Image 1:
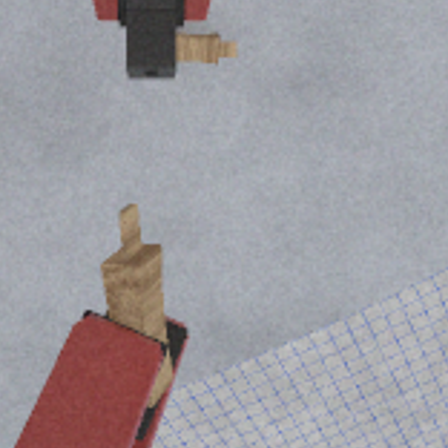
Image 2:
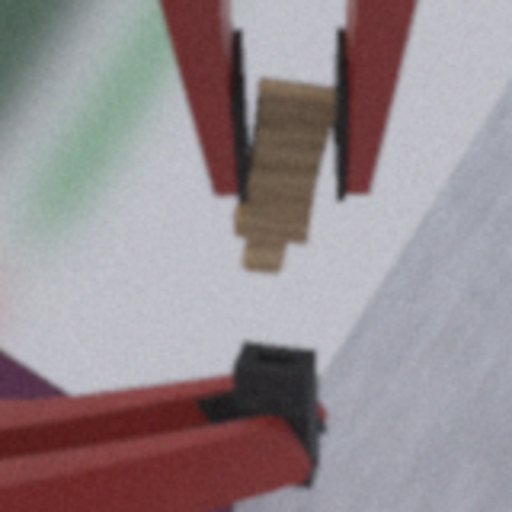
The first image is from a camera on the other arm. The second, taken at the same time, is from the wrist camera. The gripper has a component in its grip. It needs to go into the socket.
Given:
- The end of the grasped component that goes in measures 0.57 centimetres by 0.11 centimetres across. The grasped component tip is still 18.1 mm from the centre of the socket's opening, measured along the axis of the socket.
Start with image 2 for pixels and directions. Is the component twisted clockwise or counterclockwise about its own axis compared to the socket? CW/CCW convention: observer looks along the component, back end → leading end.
Counterclockwise

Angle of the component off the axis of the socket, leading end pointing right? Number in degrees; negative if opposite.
-13

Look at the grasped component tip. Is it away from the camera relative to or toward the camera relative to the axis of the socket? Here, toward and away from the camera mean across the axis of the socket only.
Toward

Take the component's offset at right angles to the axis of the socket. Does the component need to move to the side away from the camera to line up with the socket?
Yes

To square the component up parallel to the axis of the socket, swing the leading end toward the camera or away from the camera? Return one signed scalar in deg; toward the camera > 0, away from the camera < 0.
-1
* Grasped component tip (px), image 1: (127,208)
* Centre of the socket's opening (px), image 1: (151,73)
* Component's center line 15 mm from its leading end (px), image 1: (137,314)
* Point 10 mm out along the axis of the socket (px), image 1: (151,147)
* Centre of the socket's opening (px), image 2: (274,359)
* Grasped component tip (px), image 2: (261,270)
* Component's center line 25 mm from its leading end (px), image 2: (296,102)
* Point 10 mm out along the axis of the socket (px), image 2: (270,304)
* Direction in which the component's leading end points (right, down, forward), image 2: [-0.19, 0.89, 0.42]
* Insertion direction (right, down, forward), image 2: [0.04, 0.89, 0.46]
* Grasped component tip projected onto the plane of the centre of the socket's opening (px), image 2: (268,372)
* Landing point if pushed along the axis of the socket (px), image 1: (127,72)

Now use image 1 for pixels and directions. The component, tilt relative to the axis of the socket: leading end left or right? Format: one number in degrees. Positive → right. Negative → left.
-5

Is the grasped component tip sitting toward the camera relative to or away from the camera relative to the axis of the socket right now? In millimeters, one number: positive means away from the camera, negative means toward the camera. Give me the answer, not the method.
0
